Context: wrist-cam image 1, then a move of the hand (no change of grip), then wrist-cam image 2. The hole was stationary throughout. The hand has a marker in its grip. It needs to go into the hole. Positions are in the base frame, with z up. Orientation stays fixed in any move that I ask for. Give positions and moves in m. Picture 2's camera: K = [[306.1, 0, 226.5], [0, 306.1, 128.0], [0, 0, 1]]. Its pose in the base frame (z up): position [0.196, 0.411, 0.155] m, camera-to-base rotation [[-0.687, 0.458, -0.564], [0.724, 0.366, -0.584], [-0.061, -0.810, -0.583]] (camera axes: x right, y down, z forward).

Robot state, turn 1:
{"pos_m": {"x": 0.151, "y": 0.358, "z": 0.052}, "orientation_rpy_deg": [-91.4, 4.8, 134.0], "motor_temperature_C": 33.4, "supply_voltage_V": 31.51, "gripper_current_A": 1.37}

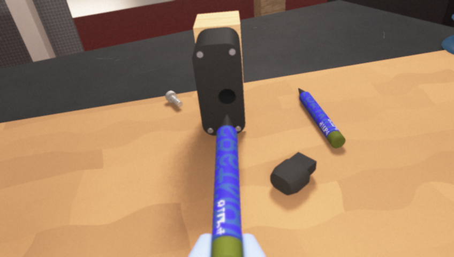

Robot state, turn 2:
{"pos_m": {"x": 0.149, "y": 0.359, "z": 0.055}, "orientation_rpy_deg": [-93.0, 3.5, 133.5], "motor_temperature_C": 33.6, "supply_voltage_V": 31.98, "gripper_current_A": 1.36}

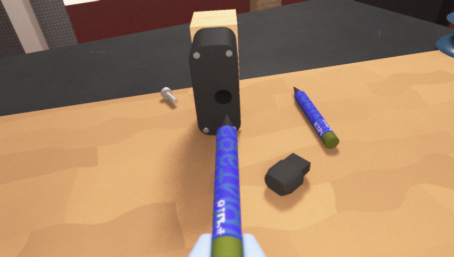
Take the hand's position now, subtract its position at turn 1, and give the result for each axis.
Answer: {"x": -0.002, "y": 0.001, "z": 0.003}

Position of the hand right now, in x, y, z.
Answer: {"x": 0.149, "y": 0.359, "z": 0.055}

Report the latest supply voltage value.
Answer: 31.98 V
